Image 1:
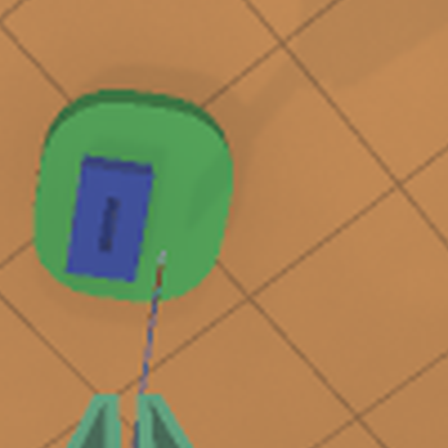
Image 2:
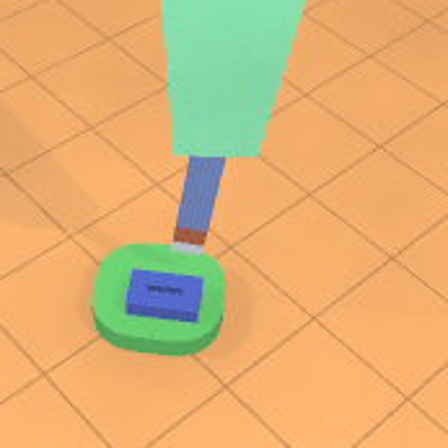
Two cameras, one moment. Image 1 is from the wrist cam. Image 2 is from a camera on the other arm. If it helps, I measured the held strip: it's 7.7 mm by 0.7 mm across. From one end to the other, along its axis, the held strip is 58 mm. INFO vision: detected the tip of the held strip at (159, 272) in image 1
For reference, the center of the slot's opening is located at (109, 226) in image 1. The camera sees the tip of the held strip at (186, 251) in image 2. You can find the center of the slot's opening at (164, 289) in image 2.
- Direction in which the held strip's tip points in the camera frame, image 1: [0.11, -0.47, 0.88]
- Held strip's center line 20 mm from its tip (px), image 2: (197, 203)
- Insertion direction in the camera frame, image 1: [0.00, -0.39, 0.92]
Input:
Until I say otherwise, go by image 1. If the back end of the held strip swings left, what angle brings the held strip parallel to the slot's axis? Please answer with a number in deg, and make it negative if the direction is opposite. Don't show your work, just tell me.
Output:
-6.7
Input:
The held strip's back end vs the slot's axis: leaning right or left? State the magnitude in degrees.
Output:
Left, 6.7 degrees
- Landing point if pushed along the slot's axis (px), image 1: (158, 257)
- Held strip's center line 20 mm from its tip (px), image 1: (148, 347)
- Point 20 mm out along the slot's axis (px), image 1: (110, 285)
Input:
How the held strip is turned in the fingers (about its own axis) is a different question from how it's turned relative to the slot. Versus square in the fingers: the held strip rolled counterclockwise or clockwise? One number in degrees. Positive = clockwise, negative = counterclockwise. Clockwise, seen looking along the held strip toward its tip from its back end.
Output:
6.8
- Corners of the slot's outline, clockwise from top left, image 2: (147, 284), (183, 288), (182, 293), (146, 289)
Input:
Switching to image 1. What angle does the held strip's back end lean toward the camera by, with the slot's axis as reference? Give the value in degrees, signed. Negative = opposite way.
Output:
-4.8
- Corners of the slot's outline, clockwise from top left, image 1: (108, 199), (118, 200), (110, 253), (99, 251)
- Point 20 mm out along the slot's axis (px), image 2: (166, 235)
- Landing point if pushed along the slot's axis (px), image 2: (185, 265)
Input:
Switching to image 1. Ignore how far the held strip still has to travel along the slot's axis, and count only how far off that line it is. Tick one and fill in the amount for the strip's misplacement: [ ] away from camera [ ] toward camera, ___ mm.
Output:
Away from camera, 6 mm
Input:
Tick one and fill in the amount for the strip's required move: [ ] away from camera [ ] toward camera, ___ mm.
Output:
Toward camera, 6 mm
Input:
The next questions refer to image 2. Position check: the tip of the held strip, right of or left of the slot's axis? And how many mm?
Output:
Right, 5 mm
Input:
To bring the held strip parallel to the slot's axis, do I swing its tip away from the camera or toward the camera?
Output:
Toward
